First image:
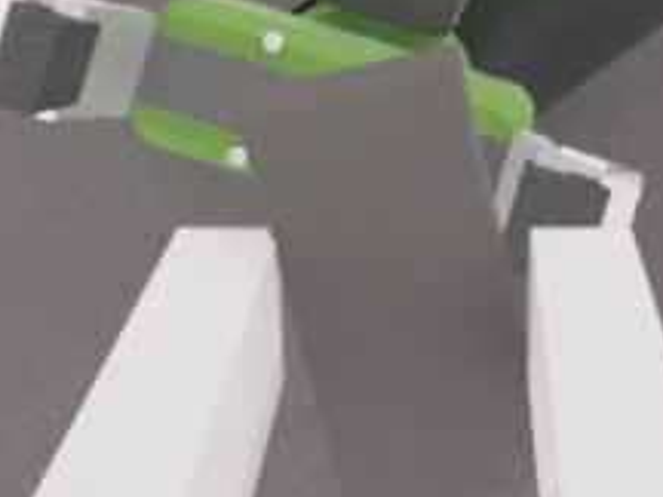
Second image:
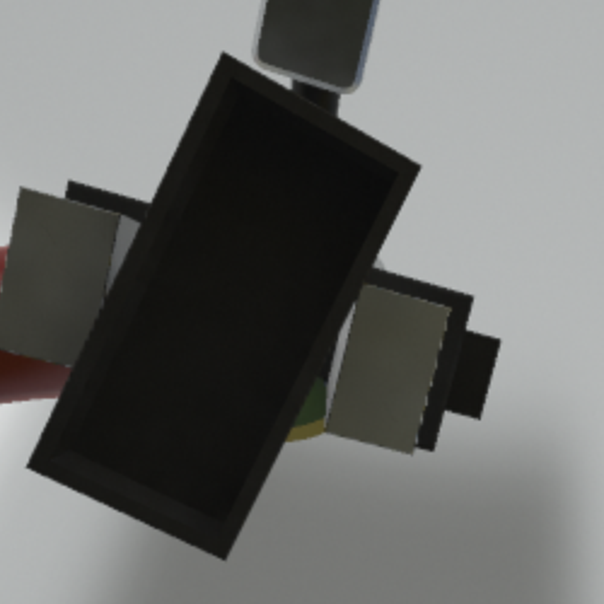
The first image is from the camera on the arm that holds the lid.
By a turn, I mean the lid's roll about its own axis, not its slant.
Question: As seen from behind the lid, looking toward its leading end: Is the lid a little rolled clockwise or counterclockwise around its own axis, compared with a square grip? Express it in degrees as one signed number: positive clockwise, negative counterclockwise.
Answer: -12.7
